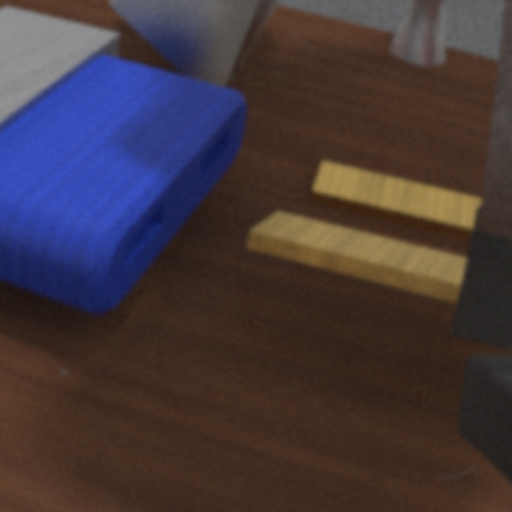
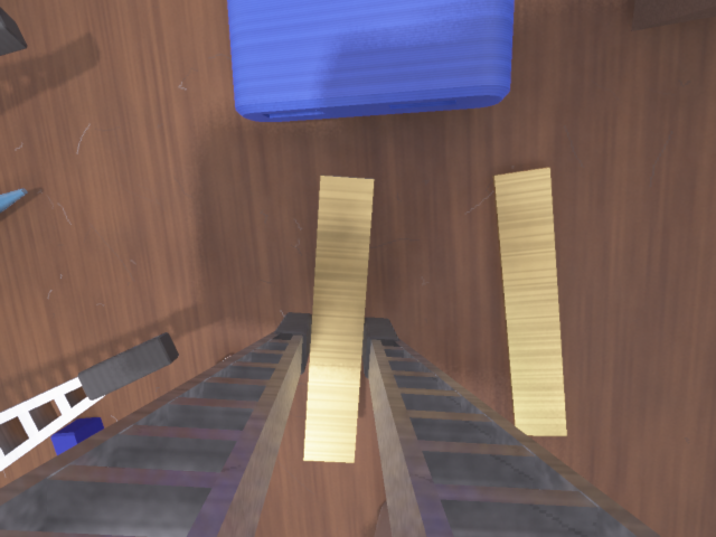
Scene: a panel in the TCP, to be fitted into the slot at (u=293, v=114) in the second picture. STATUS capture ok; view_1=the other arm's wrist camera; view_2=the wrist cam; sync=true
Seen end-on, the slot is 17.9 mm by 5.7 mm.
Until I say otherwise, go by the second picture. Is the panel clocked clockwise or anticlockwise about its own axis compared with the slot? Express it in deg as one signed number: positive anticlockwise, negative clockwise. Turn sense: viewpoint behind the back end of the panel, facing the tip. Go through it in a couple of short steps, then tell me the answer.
Across its tip, its midline runs from (320, 175) to (373, 179)
Matched to the slot, that would run from (322, 176) to (373, 178)
So it's rolled about 14° clockwise
So: -14
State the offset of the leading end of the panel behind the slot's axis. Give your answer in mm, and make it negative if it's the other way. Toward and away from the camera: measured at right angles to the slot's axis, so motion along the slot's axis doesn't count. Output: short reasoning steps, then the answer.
The second picture: tip at (347, 177), slot at (293, 114)
The first picture: tip at (262, 228), slot at (144, 234)
Let g be the gap along the axis, d the offset away from the second picture's camera, and s the offset to the right in the second picture
s ≈ 15.2 mm
In the second picture it looks 17.6 mm out along the axis: 0.98 g + 0.18 d - 0.01 s = 17.6
In the first picture it looks -8.5 mm across the axis (down is positive): 0.94 d - 0.34 s = -8.5
Solving: g = 18.8 mm, d = -3.5 mm
So: -3.5
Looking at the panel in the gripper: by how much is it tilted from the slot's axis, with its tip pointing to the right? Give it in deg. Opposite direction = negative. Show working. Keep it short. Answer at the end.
Tip at (347, 177)
50 mm back along its center line: (336, 341)
If it were straight, that would be at (351, 336)
The difference has a component of 15.3 px to the left
At about 3.17 px/mm, that's 15.3 / 3.17 = 4.8 mm
Its back end leans asin(4.8 / 50) = 6° that way, so its tip points to the right
So: 6
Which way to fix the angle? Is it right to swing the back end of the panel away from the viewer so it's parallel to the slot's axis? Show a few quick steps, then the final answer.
Tip at (347, 177)
50 mm back along its center line: (336, 341)
If it were straight, that would be at (351, 336)
The difference has a component of 5.2 px toward the viewer
At about 1.19 px/mm, that's 5.2 / 1.19 = 4.4 mm
Its back end leans asin(4.4 / 50) = 5° that way, so its tip points away from the viewer
So: yes
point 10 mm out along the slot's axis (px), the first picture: (192, 250)
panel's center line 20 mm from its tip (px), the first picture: (357, 252)
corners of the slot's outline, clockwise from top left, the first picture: (164, 200), (162, 224), (122, 271), (124, 246)
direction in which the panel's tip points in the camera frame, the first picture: [-0.88, -0.23, 0.42]
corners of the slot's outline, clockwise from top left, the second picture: (261, 114), (319, 110), (325, 113), (269, 117)
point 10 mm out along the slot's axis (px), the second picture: (295, 149)
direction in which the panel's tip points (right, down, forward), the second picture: [0.07, -0.99, -0.09]
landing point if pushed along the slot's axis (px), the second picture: (345, 111)
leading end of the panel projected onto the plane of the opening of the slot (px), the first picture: (176, 201)
